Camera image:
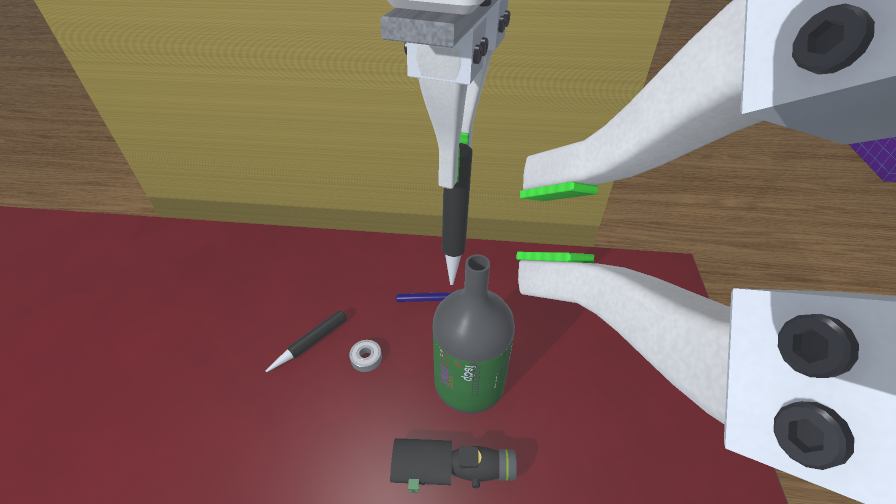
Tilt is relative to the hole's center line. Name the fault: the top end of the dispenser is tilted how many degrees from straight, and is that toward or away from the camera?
4 degrees away from the camera
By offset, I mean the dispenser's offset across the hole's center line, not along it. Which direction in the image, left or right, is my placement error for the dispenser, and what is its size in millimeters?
Left, 14 mm
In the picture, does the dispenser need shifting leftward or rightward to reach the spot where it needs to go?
It needs shifting rightward.
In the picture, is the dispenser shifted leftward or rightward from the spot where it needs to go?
It's shifted leftward.
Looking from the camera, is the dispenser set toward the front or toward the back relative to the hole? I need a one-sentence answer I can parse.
It is set toward the front.
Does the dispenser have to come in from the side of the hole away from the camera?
No
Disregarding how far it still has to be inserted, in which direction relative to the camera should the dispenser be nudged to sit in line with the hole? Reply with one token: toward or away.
away
